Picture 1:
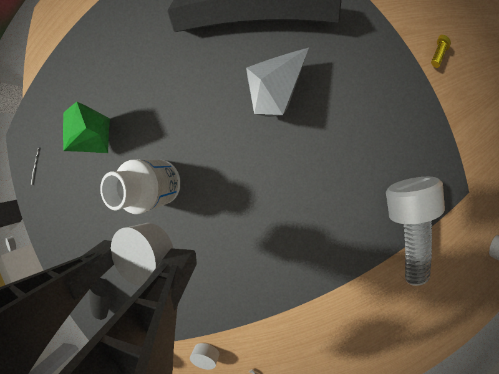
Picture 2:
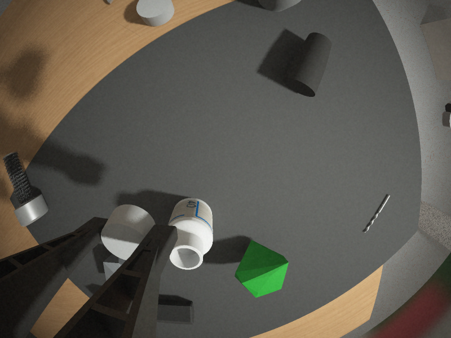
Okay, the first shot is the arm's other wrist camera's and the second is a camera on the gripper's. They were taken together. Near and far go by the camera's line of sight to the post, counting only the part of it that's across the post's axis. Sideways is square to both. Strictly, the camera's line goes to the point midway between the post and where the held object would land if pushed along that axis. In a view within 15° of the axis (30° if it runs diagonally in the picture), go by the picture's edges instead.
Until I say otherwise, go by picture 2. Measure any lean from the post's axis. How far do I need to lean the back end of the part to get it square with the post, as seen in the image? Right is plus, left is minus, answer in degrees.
-5.0°
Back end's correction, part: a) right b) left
b
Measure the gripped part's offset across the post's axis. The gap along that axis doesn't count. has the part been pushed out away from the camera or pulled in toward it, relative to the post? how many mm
pulled in toward the camera, 12.9 mm
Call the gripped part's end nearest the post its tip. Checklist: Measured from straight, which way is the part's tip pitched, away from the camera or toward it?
The tip is pitched 5.8° toward the camera.
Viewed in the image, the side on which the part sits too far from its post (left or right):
Left
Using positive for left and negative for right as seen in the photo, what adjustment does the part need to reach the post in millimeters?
-32.4 mm
